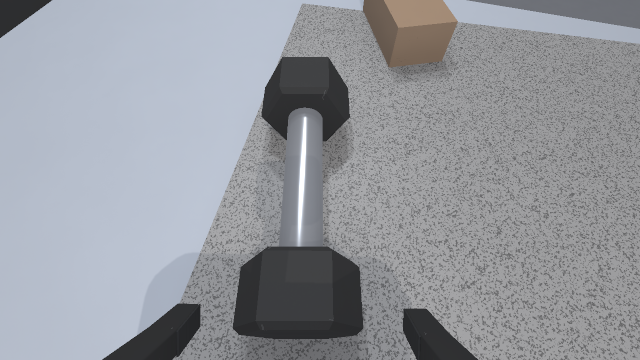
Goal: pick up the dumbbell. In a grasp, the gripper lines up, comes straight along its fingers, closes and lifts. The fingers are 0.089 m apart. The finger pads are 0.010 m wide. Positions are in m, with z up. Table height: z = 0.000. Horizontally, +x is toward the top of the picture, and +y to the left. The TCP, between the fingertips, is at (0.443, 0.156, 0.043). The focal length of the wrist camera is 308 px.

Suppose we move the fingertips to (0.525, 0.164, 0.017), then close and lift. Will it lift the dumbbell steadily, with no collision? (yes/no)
yes

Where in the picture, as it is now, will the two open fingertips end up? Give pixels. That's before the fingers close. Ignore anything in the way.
(225, 184) and (363, 186)

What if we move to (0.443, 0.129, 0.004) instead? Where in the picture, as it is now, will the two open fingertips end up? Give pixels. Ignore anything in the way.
(273, 325) and (435, 328)

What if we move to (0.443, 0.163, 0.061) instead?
(167, 308) and (396, 313)
